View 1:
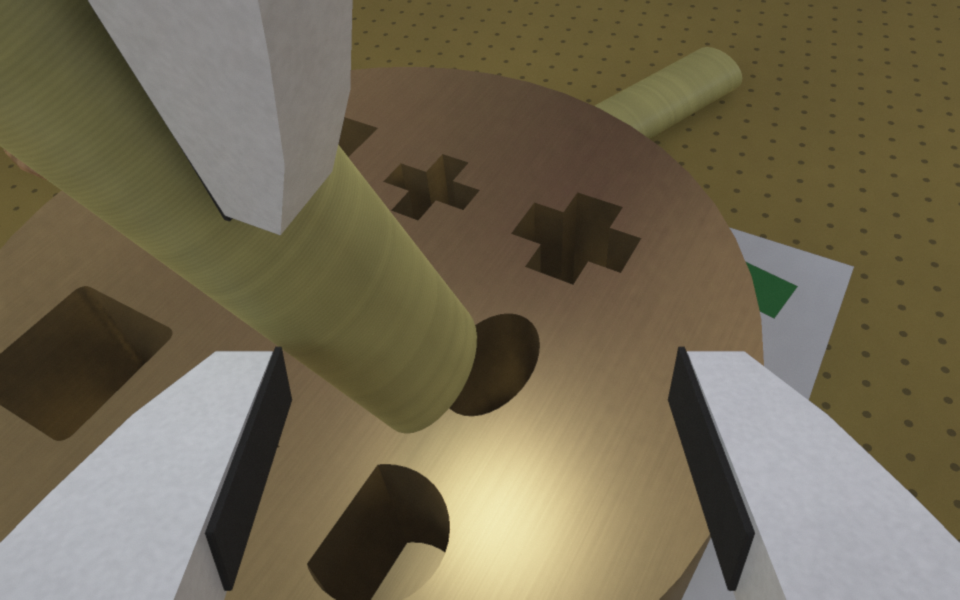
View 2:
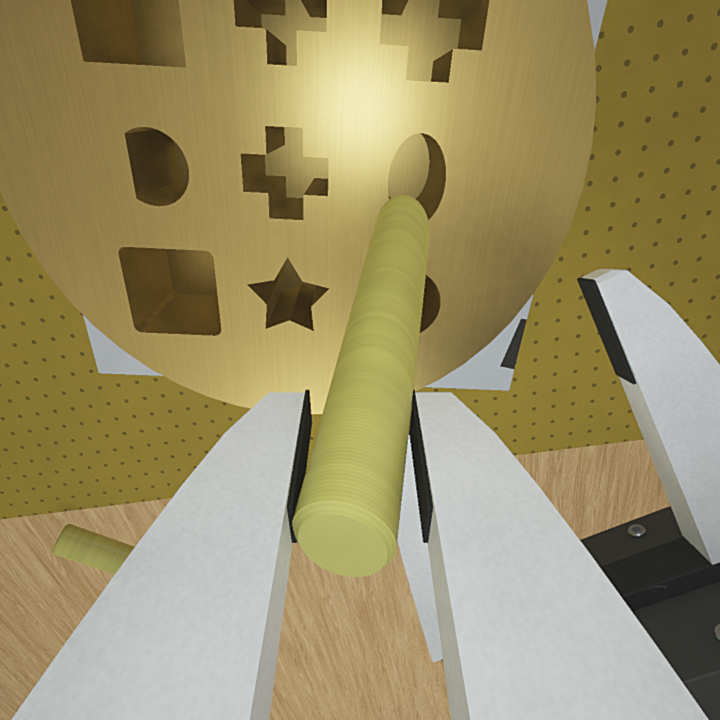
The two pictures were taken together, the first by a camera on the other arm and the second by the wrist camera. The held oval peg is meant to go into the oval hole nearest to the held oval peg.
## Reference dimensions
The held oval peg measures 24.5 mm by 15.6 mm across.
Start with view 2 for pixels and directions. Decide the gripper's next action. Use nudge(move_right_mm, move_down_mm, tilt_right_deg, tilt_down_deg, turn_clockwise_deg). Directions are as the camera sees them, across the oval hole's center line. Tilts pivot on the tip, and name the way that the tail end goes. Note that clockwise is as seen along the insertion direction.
nudge(4.6, -12.3, 9, -16, 3)
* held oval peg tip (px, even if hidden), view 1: [431, 369]
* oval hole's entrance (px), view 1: [490, 362]
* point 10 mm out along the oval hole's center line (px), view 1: [487, 330]
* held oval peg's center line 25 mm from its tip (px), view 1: [365, 304]
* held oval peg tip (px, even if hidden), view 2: [402, 234]
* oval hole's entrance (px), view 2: [416, 182]
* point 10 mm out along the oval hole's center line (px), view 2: [420, 187]
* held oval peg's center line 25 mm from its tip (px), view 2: [392, 287]
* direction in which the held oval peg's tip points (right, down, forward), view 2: [0.16, -0.71, 0.69]
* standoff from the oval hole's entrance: 11.0 mm
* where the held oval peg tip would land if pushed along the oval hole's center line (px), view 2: [399, 225]
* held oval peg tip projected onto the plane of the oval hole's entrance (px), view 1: [438, 403]
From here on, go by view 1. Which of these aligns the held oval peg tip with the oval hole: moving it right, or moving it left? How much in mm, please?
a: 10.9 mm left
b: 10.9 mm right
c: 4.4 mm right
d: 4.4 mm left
b
